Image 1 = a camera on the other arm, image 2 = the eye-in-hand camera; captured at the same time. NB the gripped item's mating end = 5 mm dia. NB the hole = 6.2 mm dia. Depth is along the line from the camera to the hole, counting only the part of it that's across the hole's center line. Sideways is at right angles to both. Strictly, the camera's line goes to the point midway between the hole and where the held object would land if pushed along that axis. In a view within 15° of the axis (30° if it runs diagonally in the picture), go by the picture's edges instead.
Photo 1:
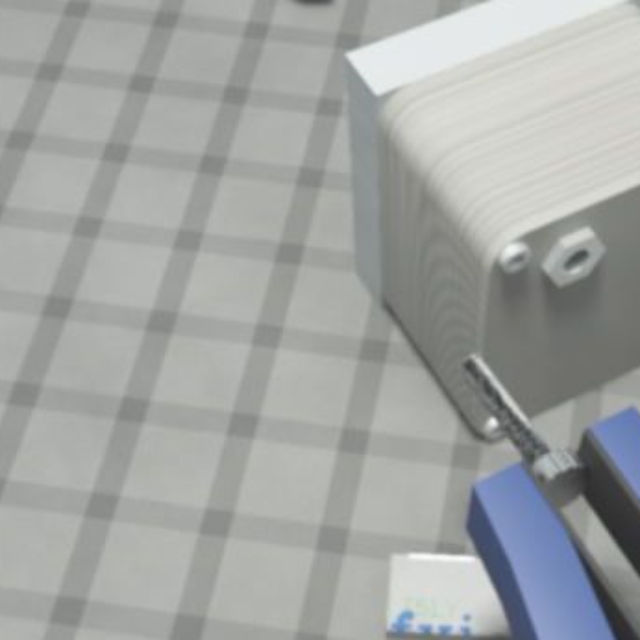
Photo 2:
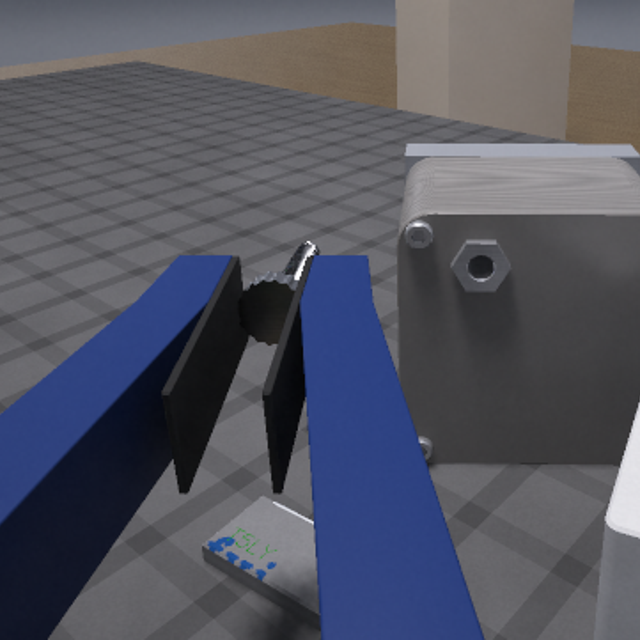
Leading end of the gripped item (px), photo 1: (470, 363)
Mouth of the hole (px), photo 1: (577, 261)
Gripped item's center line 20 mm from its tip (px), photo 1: (524, 437)
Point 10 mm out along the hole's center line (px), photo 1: (603, 295)
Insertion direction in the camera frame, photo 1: [-0.49, -0.76, 0.43]
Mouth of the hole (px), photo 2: (481, 268)
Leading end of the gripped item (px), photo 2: (309, 252)
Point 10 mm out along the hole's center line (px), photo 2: (483, 286)
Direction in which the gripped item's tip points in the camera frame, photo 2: [0.04, -0.26, 0.96]
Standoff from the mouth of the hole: 0.0192 m
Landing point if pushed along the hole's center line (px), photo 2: (322, 220)
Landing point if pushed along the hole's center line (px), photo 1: (420, 291)

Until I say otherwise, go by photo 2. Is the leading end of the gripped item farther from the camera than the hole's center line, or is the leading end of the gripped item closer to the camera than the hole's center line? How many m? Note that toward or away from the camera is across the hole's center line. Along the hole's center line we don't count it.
0.0070 m closer

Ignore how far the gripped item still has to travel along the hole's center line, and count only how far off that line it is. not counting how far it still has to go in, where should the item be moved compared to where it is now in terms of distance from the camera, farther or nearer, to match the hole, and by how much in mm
farther, 7.0 mm

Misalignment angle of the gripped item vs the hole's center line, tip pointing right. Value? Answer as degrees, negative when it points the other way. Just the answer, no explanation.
+2

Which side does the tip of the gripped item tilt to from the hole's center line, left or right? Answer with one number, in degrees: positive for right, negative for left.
+2

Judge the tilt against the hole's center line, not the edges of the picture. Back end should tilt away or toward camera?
away

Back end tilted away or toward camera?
toward
